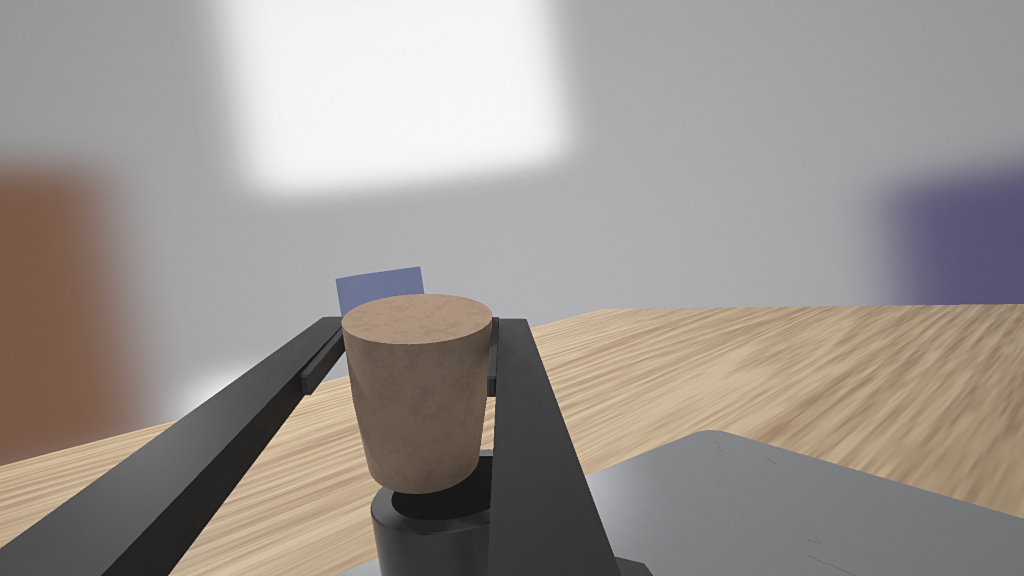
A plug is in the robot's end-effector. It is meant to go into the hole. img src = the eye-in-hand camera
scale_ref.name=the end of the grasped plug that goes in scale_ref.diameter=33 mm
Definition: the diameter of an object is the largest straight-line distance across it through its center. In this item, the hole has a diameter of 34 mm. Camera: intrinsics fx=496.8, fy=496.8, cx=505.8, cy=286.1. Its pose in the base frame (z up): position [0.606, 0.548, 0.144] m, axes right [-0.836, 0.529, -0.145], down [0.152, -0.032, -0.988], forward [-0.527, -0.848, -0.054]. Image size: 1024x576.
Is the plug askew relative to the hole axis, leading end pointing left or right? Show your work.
Leading end at (424, 456)
30 mm back along its center line: (420, 349)
If it were straight, that would be at (406, 343)
The difference has a component of 13.0 px right
At about 4.09 px/mm, that's 13.0 / 4.09 = 3.2 mm
Its back end leans asin(3.2 / 30) = 6° that way, so its leading end points left
Answer: Left
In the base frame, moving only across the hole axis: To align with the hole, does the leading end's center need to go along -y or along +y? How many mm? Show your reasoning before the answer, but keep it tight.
Move right ≈ 7.5 mm, along [-0.93, 0.36, 0.00]
Move farther from the camera ≈ -5.0 mm, along [-0.36, -0.93, 0.00]
y: 7.5 × 0.36 + -5.0 × -0.93 = 7.4 mm
Answer: 7.4 mm +y
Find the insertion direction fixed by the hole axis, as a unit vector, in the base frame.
[0.00, 0.00, -1.00]
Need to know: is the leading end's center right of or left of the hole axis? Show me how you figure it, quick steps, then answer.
Leading end at (424, 456), hole at (459, 484)
Gap along the axis ≈ 6.9 mm
Pushed straight in, it lands at (428, 482)
Its miss has a component of 29.9 px left
Scale that way ≈ 3.97 px/mm
Offset = 29.9 / 3.97 = 7.5 mm
Answer: Left
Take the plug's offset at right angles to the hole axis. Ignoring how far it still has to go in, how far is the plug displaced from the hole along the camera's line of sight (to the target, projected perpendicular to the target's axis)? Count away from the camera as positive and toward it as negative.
+5.0 mm
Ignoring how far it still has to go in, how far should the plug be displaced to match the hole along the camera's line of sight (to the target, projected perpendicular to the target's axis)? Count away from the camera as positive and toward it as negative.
-5.0 mm
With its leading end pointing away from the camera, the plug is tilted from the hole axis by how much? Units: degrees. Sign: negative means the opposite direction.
15
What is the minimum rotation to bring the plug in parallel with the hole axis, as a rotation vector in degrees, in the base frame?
[16, 0, 0]
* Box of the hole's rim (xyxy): [391, 455, 525, 520]
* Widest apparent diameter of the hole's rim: 136 px
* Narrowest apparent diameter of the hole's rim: 58 px
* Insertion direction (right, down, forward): [0.15, 0.99, 0.05]
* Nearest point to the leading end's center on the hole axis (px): (455, 457)
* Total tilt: 16°
